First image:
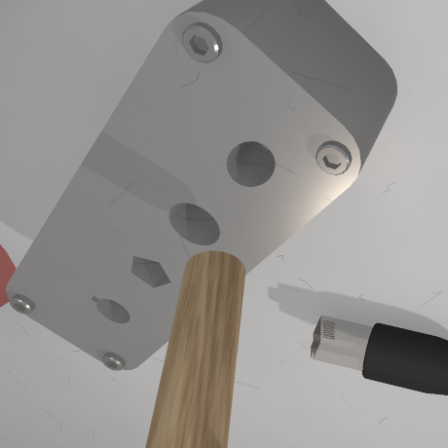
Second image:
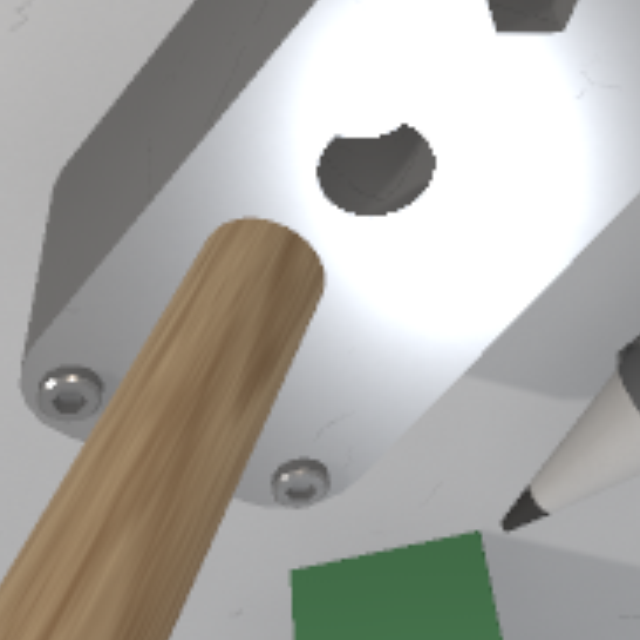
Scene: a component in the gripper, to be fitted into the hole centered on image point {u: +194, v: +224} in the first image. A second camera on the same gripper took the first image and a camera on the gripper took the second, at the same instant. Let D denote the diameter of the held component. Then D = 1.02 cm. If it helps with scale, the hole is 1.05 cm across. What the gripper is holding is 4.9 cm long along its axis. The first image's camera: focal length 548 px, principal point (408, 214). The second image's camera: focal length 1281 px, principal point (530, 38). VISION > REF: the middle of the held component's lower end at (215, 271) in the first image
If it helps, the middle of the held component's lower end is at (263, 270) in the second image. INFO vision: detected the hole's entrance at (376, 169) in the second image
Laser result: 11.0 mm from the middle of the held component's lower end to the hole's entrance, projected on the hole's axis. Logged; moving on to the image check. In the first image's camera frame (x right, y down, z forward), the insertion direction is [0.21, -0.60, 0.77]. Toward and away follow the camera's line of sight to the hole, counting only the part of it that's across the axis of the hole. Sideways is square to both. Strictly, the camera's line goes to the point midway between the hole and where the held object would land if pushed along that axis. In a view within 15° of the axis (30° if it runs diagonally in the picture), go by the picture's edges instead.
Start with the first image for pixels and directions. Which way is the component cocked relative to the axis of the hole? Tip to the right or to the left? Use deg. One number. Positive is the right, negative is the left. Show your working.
Tip at (215, 271)
30 mm back along its center line: (189, 433)
If it were straight, that would be at (108, 424)
The difference has a component of 69.6 px to the right
At about 7.56 px/mm, that's 69.6 / 7.56 = 9.2 mm
Its rear end leans asin(9.2 / 30) = 18° that way, so its tip points to the left
Answer: -18
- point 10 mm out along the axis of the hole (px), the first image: (166, 258)
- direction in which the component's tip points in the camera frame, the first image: [-0.14, -0.65, 0.74]
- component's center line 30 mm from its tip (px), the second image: (96, 590)
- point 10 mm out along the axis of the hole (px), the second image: (389, 242)
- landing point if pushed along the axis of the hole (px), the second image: (259, 185)
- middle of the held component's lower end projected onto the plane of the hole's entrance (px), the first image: (243, 232)
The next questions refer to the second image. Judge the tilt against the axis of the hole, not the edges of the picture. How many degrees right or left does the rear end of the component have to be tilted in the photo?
20° right.
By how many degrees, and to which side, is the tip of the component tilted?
20° to the right
